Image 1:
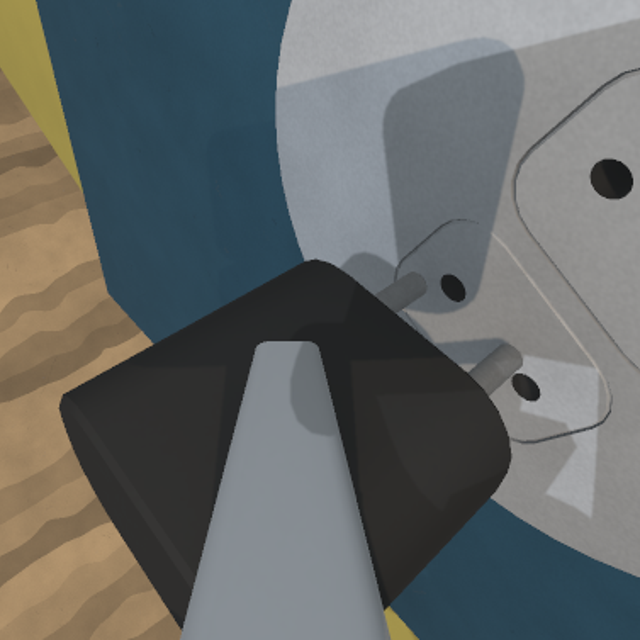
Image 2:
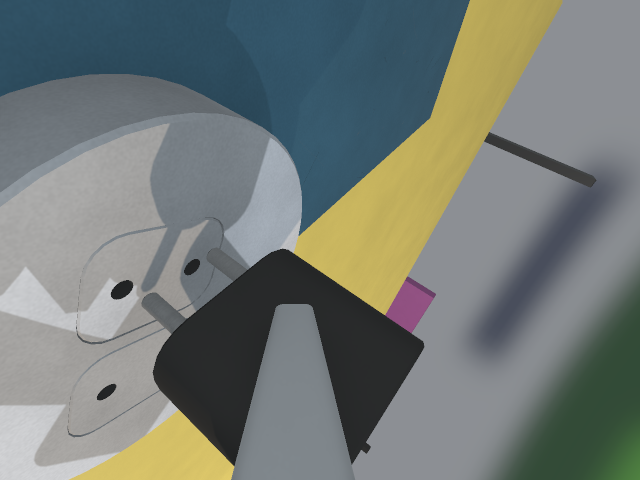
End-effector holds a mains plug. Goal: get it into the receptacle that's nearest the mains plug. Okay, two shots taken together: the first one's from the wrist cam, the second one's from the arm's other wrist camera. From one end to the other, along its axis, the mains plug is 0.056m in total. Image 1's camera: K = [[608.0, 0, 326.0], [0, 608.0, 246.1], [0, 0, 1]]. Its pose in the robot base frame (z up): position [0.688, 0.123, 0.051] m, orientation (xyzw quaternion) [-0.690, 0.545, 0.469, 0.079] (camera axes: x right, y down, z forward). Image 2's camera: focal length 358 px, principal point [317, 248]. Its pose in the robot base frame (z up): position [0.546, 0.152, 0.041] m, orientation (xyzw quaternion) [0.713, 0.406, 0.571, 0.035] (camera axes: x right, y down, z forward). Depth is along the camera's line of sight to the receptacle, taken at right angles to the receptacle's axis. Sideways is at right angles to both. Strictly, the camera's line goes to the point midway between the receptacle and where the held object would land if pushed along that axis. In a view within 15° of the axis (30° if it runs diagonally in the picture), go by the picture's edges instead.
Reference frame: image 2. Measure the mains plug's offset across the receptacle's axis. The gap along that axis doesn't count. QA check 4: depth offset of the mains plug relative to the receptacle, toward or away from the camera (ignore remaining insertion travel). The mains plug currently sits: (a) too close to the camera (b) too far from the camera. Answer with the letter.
b
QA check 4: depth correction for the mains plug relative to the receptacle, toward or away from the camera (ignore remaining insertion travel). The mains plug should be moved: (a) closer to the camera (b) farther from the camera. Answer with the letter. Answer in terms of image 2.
a
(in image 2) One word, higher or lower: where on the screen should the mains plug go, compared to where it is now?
lower
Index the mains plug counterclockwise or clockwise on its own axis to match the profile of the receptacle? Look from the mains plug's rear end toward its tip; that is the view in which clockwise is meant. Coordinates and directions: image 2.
clockwise
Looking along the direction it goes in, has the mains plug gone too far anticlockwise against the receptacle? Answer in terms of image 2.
Yes
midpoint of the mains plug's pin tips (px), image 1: [463, 316]
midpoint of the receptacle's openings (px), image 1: [488, 336]
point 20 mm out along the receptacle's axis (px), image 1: [405, 405]
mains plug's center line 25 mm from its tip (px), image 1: [351, 401]
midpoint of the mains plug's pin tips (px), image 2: [182, 274]
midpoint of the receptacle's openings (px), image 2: [160, 277]
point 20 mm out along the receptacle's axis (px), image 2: [218, 326]
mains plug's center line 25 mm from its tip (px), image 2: [254, 334]
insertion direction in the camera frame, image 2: [-0.79, -0.51, 0.35]
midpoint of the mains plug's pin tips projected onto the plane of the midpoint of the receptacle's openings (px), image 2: [177, 271]
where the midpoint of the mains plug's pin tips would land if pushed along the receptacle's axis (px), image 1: [469, 311]
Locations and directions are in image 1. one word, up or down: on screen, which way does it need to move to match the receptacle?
down
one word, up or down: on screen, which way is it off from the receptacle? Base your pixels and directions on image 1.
up
